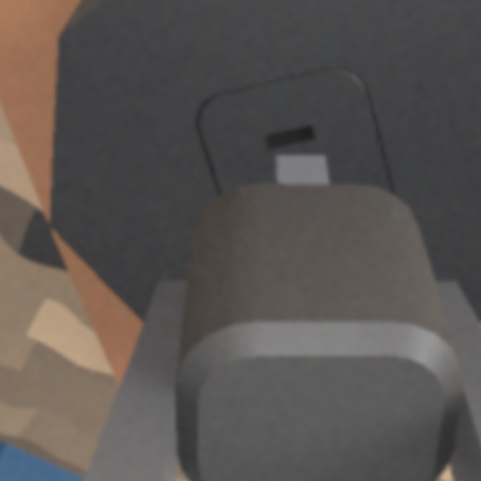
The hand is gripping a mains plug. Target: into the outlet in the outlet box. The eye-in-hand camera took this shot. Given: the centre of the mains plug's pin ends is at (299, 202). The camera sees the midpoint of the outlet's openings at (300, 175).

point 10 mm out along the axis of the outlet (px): (300, 211)
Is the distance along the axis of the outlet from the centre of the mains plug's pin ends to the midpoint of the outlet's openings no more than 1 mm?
no
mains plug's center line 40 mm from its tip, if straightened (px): (294, 401)
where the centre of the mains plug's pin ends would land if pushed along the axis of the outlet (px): (299, 164)
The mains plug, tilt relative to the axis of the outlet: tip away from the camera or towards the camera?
away
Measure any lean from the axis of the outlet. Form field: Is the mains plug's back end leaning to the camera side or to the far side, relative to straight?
The back end leans 4° to the camera side.
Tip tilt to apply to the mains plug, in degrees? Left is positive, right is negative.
-3°
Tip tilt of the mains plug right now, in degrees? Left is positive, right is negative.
+3°
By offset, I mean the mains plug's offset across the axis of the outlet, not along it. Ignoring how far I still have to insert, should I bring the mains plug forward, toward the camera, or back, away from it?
I should bring it back.
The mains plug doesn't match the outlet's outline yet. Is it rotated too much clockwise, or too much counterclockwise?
It's rotated too much clockwise.
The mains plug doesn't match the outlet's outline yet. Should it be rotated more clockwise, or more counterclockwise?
It should be rotated more counterclockwise.
